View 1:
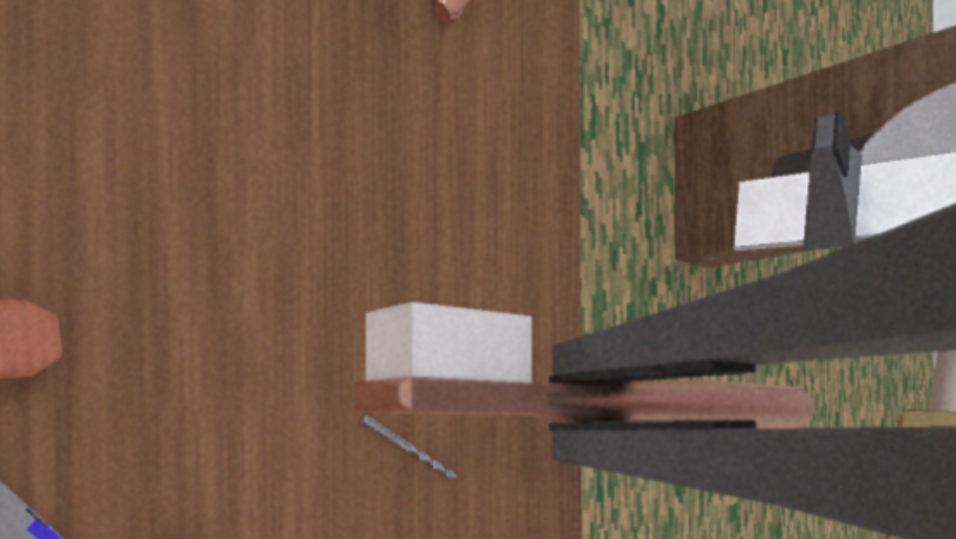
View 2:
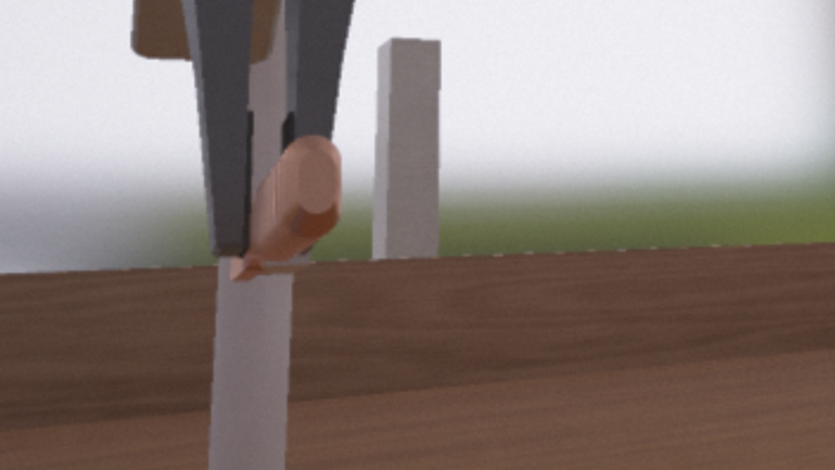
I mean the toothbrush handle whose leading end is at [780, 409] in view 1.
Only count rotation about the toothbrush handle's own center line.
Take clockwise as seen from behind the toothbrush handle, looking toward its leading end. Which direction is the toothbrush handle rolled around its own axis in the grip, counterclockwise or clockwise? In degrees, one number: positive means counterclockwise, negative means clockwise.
0
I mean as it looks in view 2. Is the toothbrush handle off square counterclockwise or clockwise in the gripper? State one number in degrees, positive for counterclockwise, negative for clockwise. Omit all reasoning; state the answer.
0
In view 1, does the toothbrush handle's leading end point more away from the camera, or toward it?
Away
